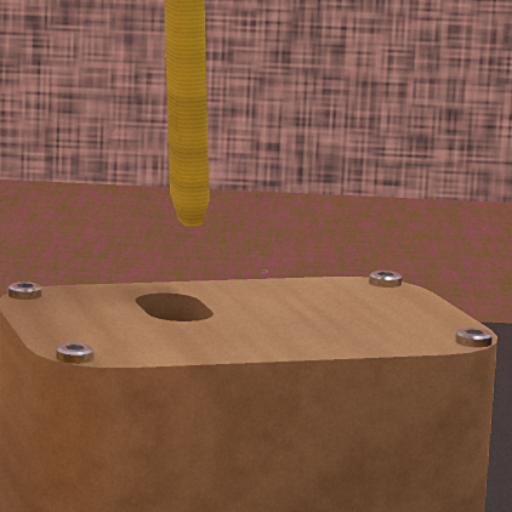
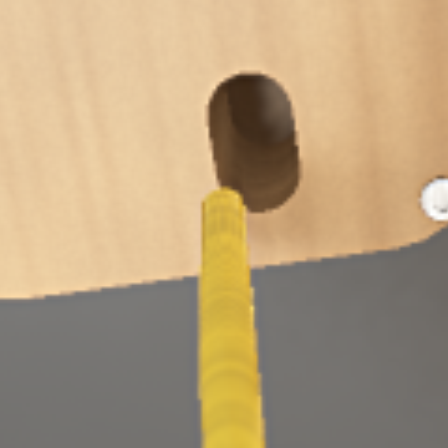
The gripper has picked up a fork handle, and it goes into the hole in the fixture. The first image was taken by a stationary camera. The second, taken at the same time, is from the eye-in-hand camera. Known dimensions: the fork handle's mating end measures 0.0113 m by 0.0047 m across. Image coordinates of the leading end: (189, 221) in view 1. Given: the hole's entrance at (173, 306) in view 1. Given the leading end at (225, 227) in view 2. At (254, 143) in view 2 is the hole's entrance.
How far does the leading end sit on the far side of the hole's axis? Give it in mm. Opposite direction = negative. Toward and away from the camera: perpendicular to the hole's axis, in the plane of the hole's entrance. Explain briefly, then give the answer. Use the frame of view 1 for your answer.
View 1: leading end at (189, 221), hole at (173, 306)
View 2: leading end at (225, 227), hole at (254, 143)
Let g be the gap along the axis, d the offset away from view 1's camera, and s the offset to the right in view 1
s ≈ 2.0 mm
In view 1 it looks 13.2 mm out along the axis: 0.97 g + 0.26 d = 13.2
In view 2 it looks 9.7 mm out along the axis: 0.23 g + 0.97 d = 9.7
Solving: g = 11.7 mm, d = 7.2 mm
Answer: +7.2

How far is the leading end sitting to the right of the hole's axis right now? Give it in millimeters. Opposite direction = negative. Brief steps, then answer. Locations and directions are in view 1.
Leading end at (189, 221), hole at (173, 306)
Gap along the axis ≈ 11.8 mm
Pushed straight in, it lands at (187, 295)
Its miss has a component of 12.7 px right
Scale that way ≈ 6.5 px/mm
Offset = 12.7 / 6.5 = 2.0 mm
Answer: +2.0

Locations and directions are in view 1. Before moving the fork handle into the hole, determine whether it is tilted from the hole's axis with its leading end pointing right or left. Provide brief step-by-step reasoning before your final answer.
Leading end at (189, 221)
20 mm back along its center line: (186, 93)
If it were straight, that would be at (194, 93)
The difference has a component of 8.4 px left
At about 6.58 px/mm, that's 8.4 / 6.58 = 1.3 mm
Its back end leans asin(1.3 / 20) = 4° that way, so its leading end points right
Answer: right
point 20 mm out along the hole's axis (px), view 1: (178, 178)
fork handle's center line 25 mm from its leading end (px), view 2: (228, 303)
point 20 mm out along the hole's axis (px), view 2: (247, 187)
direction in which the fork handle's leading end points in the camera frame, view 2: [-0.01, -0.41, 0.91]
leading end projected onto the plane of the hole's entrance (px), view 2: (230, 199)

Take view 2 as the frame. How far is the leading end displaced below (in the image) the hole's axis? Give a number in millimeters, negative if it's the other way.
+6.8

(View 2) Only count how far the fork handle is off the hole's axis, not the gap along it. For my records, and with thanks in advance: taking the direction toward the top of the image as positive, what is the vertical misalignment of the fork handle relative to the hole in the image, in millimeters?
-6.8 mm

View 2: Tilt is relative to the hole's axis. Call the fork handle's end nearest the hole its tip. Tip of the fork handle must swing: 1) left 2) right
2

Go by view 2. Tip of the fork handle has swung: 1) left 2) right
1
